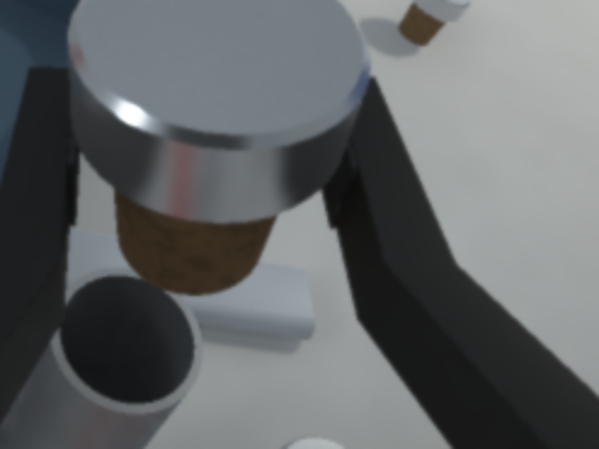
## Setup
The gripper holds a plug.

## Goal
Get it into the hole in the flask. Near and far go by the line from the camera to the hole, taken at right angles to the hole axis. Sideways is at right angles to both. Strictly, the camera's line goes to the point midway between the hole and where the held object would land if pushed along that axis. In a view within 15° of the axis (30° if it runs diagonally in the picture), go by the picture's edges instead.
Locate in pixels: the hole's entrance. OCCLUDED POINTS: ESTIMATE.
(128, 335)
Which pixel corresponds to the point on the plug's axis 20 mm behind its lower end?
(206, 129)
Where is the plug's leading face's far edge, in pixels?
(218, 181)
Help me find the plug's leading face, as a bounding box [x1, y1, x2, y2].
[117, 175, 263, 295]
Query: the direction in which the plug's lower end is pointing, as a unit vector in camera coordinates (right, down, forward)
[-0.08, 0.69, 0.72]
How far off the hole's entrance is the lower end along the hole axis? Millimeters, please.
29.2 mm
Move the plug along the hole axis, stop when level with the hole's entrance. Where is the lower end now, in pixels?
(129, 335)
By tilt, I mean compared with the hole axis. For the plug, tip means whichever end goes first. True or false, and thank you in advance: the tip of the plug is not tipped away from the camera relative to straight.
False
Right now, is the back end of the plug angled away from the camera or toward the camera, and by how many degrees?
Toward the camera, 7 degrees
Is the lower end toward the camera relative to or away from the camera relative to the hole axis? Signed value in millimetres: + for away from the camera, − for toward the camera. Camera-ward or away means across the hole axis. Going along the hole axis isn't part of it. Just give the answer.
0.0
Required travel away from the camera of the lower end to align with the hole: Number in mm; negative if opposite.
0.0
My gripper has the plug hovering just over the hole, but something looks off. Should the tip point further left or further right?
Further left.
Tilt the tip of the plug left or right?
Left
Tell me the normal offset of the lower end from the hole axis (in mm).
0.0
